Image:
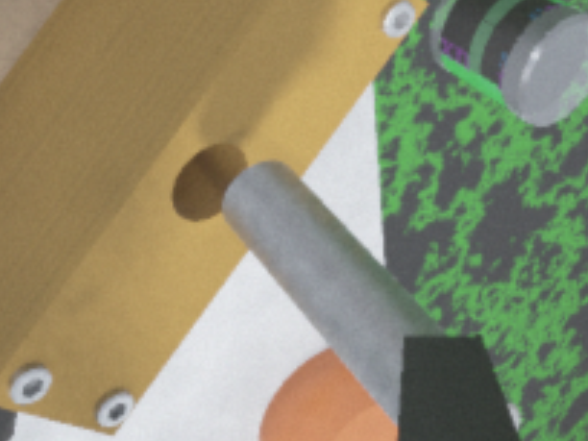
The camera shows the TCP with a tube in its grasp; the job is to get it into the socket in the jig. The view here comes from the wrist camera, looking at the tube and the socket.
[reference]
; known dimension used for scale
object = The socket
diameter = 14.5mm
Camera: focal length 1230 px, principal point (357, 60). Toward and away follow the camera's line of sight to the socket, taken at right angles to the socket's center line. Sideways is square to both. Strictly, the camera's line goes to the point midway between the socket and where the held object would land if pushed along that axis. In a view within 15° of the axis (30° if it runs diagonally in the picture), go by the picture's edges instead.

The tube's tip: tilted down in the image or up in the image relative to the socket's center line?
up
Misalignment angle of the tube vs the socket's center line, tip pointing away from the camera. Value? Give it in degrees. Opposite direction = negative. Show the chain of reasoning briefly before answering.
Tip at (258, 195)
30 mm back along its center line: (370, 320)
If it were straight, that would be at (385, 306)
The difference has a component of 1.7 px closer to the camera
At about 4.1 px/mm, that's 1.7 / 4.1 = 0.4 mm
Its tail end leans asin(0.4 / 30) = 1° that way, so its tip points farther from the camera
Final answer: 1
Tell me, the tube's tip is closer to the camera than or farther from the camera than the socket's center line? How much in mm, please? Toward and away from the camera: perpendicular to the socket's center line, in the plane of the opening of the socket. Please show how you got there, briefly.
Tip at (258, 195), socket at (210, 182)
Gap along the axis ≈ 14.4 mm
Pushed straight in, it lands at (207, 149)
Its miss has a component of 24.5 px closer to the camera
Scale that way ≈ 4.29 px/mm
Offset = 24.5 / 4.29 = 5.7 mm
Final answer: closer, 5.7 mm
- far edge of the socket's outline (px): (232, 202)
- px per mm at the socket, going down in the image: 6.3
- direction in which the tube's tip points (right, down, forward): [-0.55, -0.49, 0.68]
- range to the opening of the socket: 20.1 cm
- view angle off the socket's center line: 47 degrees
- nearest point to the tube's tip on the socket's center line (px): (261, 228)
